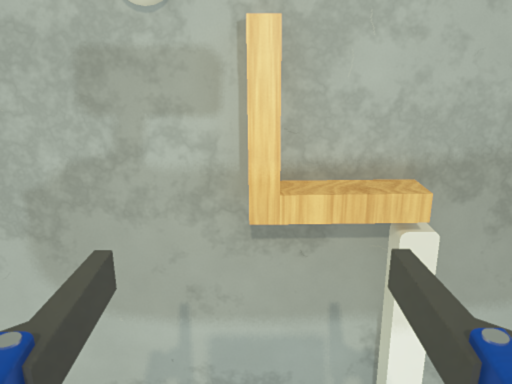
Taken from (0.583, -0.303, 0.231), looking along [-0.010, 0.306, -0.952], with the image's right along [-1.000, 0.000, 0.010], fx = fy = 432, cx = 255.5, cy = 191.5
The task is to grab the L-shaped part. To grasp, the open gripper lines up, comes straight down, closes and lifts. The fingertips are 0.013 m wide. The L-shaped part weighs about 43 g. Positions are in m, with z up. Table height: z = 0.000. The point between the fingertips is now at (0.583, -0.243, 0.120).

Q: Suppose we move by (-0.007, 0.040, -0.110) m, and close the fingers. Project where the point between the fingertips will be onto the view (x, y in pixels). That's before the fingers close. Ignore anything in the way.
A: (265, 239)

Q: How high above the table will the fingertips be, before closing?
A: 0.010 m

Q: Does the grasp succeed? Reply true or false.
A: false
